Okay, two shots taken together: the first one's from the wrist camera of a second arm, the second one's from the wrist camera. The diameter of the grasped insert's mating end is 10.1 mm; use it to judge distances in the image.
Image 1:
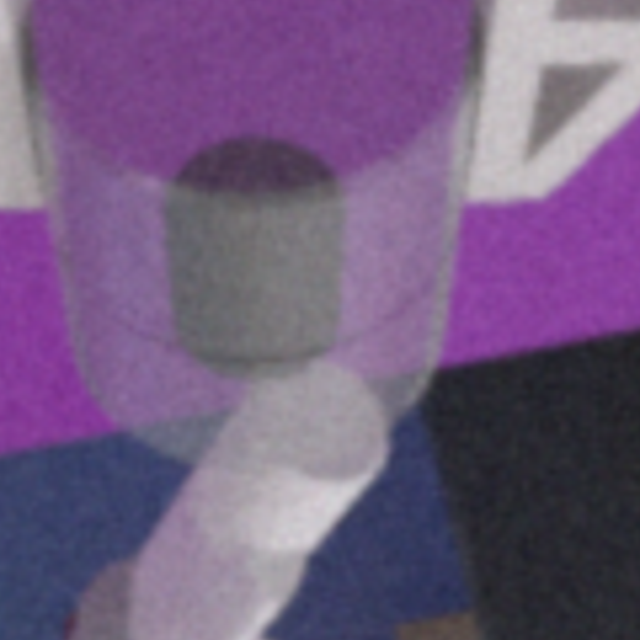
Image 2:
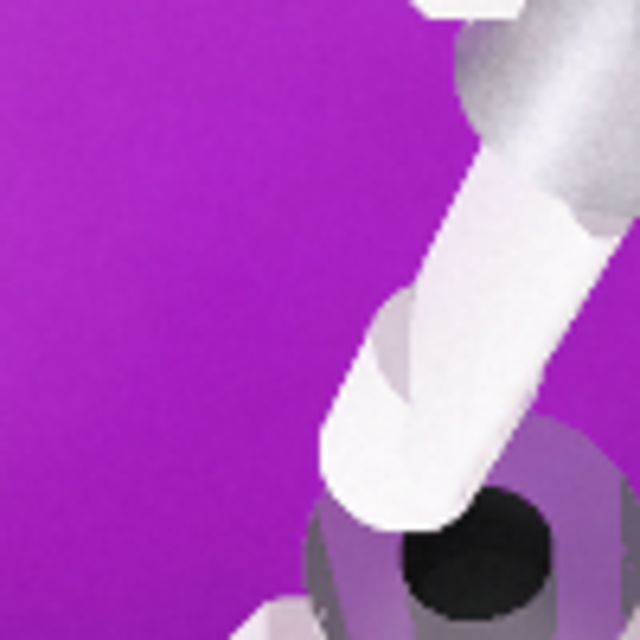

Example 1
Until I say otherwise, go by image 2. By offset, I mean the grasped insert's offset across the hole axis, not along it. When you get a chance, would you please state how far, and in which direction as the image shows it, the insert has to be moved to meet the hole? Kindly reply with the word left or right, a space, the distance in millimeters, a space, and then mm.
right 4 mm

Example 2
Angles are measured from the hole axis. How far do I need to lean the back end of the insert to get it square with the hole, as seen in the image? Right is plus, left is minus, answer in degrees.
-20.3°

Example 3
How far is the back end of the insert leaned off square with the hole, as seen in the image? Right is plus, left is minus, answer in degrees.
20.3°
